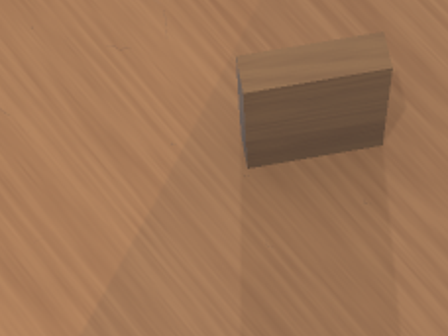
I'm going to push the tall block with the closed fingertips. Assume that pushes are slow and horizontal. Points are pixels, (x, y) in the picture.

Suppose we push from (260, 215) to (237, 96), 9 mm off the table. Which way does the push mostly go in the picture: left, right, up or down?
up

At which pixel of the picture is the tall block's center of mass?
(312, 102)

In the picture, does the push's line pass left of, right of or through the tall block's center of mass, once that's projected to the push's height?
Left of it

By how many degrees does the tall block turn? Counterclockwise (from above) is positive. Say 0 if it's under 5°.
-48
